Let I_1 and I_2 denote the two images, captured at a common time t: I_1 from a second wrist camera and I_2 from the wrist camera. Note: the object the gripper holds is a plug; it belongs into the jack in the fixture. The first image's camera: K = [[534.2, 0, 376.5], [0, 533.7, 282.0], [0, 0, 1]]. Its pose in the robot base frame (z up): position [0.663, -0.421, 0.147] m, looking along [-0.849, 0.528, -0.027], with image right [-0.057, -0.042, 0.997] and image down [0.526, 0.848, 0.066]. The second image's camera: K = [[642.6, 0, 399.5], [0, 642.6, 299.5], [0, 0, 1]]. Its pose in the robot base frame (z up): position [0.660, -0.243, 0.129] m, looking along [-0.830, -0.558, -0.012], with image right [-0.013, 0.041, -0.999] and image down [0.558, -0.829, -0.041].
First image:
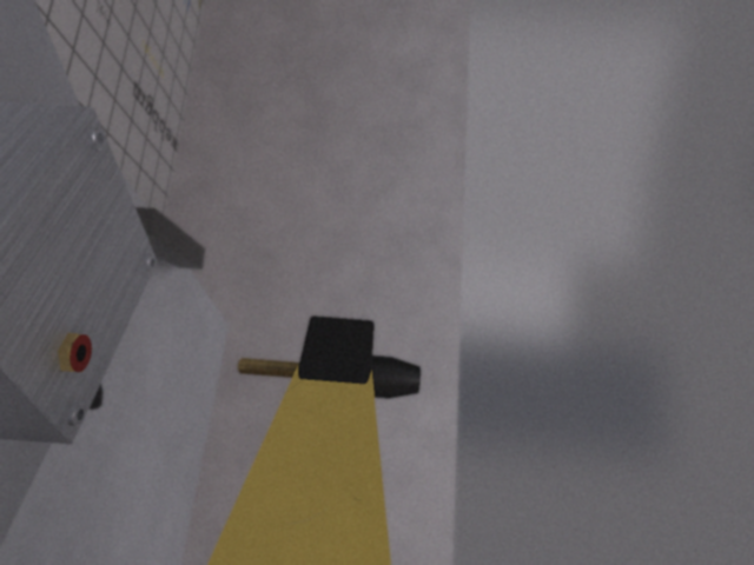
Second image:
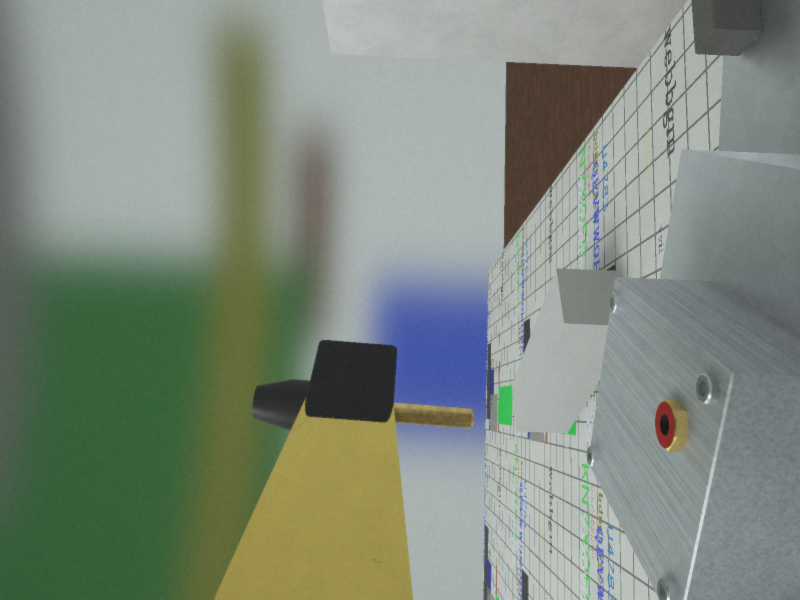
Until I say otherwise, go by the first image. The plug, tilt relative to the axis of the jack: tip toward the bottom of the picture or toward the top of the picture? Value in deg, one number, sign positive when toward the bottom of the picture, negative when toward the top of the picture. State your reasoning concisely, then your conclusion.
Tip at (238, 365)
30 mm back along its center line: (362, 375)
If it were straight, that would be at (362, 374)
The difference has a component of 1.0 px toward the bottom of the picture
At about 4.22 px/mm, that's 1.0 / 4.22 = 0.2 mm
Its back end leans asin(0.2 / 30) = 0° that way
=> 0
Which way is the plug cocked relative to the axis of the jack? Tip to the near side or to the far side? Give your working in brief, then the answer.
If it were straight, the plug would be seen about 75° from end-on
It's seen about 77° from end-on
Its back end leans 77 - 75 = 2° to the far side, so its tip points to the near side
=> Near side
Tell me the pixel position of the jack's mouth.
(81, 353)
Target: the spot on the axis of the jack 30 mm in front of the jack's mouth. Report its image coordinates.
(203, 361)
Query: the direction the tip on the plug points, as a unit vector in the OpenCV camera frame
[-1.00, -0.08, -0.01]
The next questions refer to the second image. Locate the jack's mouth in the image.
(664, 424)
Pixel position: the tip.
(473, 419)
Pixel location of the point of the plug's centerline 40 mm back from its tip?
(274, 403)
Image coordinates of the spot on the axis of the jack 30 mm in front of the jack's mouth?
(516, 418)
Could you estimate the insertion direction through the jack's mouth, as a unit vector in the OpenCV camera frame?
[1.00, 0.04, 0.01]
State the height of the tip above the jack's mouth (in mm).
38.9 mm
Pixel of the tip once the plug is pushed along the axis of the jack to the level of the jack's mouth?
(665, 426)
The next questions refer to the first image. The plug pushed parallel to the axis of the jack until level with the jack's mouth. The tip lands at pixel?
(80, 354)
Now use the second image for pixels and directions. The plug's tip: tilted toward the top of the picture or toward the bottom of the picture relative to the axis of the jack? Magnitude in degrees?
Down, 2°
